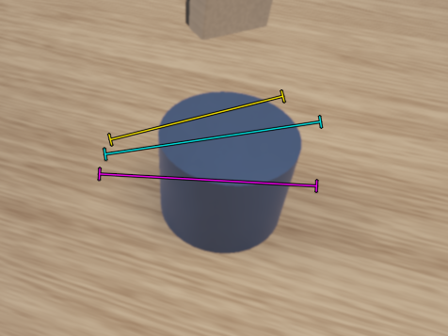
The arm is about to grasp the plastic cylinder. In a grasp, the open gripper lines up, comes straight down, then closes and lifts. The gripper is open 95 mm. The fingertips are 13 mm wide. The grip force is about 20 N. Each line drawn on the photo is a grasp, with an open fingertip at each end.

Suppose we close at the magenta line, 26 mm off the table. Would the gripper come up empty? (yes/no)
no
